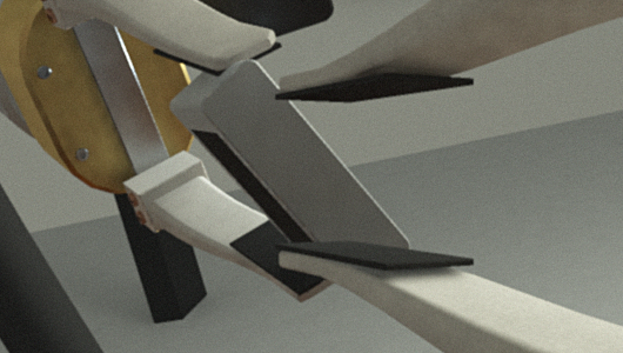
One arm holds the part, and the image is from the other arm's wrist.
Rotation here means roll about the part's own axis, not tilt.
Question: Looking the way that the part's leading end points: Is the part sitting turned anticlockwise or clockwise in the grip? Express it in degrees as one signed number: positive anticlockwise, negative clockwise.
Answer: -18
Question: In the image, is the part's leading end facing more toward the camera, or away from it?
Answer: Toward
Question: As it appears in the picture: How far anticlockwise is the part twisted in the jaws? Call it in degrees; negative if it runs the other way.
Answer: 18
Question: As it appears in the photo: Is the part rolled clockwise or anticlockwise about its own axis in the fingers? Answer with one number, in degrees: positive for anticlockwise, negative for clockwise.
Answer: 18
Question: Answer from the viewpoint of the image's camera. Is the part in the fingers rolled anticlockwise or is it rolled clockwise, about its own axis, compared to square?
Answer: Anticlockwise
